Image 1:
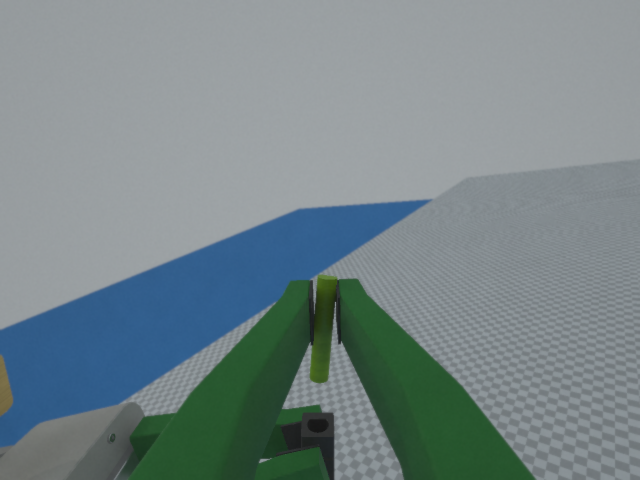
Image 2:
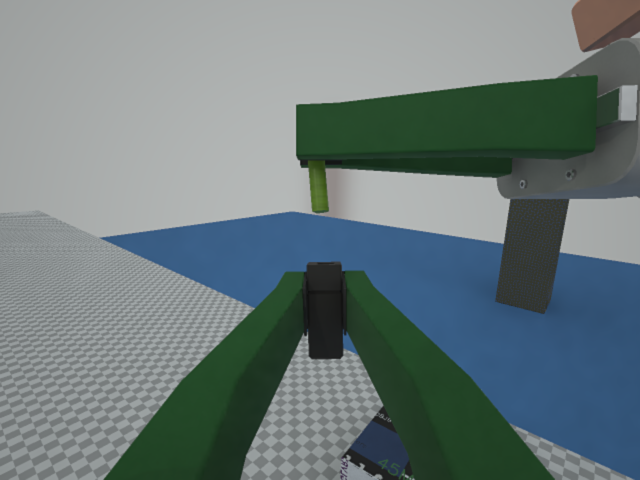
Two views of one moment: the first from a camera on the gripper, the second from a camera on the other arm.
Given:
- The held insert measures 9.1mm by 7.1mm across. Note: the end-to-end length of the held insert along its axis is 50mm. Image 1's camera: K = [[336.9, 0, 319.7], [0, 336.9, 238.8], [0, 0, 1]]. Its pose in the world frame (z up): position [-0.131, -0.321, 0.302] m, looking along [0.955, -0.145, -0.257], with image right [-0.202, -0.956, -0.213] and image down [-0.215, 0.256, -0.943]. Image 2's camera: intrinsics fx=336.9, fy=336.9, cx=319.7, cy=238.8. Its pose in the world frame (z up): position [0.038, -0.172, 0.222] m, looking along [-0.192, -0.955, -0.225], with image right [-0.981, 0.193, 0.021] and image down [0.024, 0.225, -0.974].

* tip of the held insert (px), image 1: [318, 377]
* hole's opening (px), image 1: [317, 424]
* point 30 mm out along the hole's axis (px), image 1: [317, 369]
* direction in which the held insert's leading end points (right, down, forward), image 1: [-0.08, 0.98, 0.16]
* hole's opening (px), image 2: [324, 263]
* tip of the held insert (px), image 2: [319, 211]
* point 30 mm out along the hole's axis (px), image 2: [322, 199]
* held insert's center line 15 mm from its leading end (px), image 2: [316, 180]
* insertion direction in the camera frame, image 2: [0.02, 1.00, 0.02]
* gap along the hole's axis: 24 mm
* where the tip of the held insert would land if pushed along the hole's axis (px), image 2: [320, 263]
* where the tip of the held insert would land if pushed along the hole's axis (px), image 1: [319, 421]
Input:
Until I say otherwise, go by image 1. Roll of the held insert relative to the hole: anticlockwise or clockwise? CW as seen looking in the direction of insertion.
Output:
clockwise
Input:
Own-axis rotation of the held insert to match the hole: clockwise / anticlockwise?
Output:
anticlockwise
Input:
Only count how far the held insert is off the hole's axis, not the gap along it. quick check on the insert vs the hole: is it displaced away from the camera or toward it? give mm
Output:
away from the camera, 2 mm
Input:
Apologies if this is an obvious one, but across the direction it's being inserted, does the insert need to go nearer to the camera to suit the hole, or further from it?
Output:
nearer
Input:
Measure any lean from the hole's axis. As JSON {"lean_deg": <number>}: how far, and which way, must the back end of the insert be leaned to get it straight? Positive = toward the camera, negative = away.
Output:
{"lean_deg": 4}
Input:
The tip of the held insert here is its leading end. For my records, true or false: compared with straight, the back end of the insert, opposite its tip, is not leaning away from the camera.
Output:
False
